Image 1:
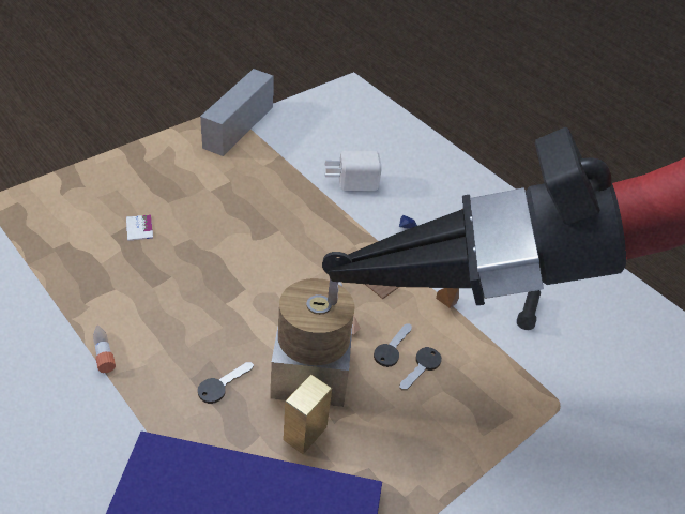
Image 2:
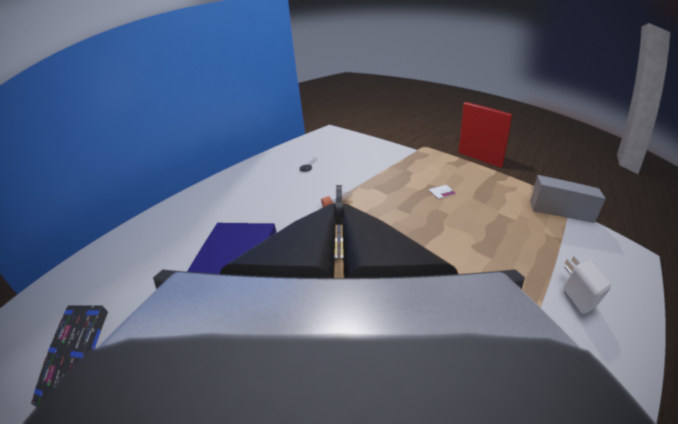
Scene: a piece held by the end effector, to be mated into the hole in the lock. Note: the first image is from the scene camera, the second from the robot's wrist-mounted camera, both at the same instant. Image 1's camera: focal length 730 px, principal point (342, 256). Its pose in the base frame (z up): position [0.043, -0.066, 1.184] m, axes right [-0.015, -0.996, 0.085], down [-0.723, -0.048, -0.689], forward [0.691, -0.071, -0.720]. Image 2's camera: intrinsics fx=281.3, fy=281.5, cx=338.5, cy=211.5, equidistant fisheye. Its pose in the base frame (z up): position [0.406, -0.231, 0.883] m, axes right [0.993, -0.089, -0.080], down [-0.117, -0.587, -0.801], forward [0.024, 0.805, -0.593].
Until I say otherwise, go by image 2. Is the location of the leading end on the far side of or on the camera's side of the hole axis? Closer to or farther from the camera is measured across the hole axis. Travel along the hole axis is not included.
Camera's side
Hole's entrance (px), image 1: (319, 303)
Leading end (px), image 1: (332, 304)
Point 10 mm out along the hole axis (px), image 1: (320, 294)
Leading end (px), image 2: (339, 257)
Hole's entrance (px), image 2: (339, 247)
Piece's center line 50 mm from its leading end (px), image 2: (339, 193)
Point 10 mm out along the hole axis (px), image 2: (339, 236)
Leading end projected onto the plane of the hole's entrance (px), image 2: (339, 258)
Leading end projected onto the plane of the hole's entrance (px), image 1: (332, 305)
